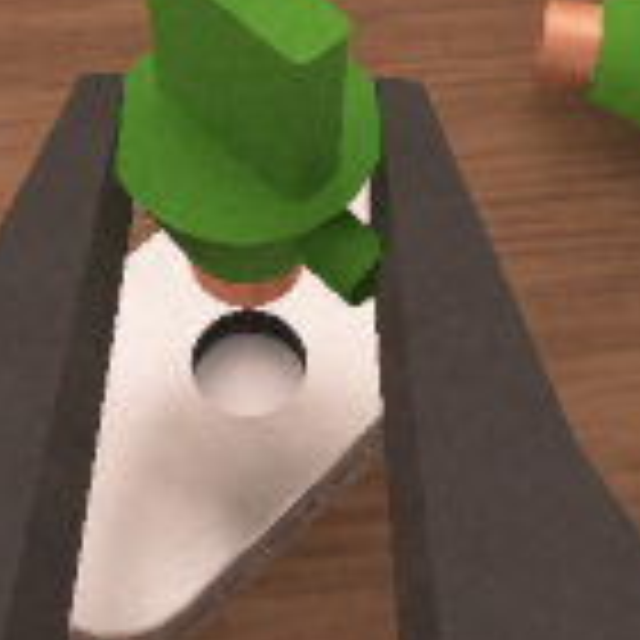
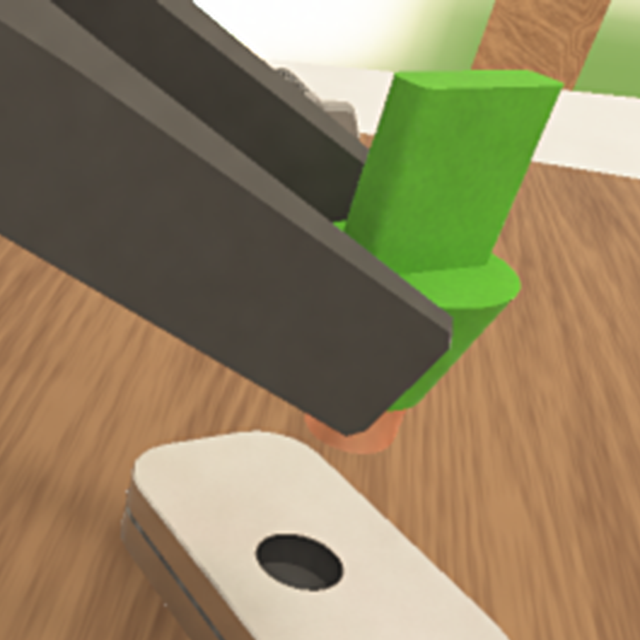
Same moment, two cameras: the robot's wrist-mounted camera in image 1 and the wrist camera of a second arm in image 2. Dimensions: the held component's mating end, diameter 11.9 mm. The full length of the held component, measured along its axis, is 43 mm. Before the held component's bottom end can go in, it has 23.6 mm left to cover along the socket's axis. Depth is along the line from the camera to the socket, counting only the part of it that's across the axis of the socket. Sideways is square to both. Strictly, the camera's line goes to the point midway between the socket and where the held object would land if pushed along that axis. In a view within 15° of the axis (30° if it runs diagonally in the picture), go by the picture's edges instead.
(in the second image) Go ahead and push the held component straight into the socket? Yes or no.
Yes. It's lined up and straight, so guide it straight in.

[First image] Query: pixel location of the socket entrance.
[249, 361]

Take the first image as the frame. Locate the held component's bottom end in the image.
[247, 258]

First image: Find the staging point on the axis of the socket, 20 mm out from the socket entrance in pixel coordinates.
[247, 276]

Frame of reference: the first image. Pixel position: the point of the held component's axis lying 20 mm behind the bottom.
[245, 147]

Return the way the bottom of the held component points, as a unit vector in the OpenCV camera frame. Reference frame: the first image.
[-0.02, 0.61, 0.79]

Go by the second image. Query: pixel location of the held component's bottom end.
[348, 429]

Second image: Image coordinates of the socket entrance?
[299, 561]

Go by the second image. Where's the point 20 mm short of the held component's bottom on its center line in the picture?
[400, 289]

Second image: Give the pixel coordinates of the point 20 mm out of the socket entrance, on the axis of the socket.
[339, 451]

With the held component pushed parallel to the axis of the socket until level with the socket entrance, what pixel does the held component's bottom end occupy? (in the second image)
[299, 561]

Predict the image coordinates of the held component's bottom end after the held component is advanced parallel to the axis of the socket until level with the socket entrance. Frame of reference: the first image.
[248, 360]

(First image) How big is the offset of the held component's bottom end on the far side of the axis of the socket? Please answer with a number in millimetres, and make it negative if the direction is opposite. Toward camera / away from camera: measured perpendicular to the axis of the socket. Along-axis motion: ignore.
0.1
